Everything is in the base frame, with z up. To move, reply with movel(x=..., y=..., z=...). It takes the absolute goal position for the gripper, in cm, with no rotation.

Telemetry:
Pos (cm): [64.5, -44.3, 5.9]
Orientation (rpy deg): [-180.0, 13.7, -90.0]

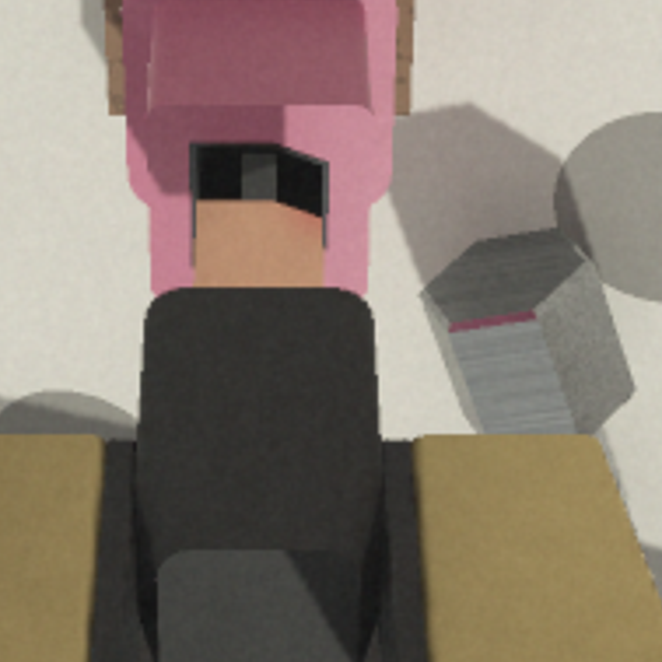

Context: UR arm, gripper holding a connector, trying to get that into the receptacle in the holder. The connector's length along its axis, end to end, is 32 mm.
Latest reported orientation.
[-180.0, 13.7, -90.0]
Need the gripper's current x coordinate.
64.5
